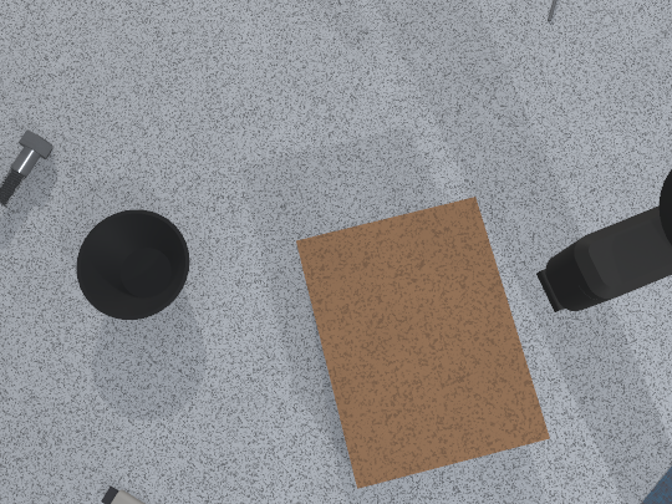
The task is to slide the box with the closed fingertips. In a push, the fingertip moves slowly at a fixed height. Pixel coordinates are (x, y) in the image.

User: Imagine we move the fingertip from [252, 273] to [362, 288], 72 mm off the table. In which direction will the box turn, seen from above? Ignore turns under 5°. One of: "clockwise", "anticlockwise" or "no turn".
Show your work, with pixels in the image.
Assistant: In the image, it goes mostly right.
The center of mass is at [412, 341]. Projected to the push's height, it's at [417, 337].
The push's line passes above the center of mass.
Pushing right, above the center of mass, turns it clockwise.
Answer: clockwise
